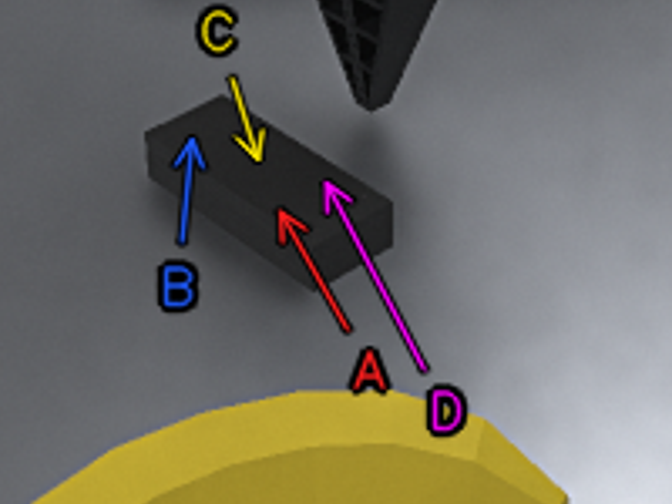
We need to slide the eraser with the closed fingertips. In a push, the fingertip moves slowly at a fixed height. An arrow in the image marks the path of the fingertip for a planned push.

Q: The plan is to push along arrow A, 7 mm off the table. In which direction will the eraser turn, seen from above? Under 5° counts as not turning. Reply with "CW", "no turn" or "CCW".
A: no turn
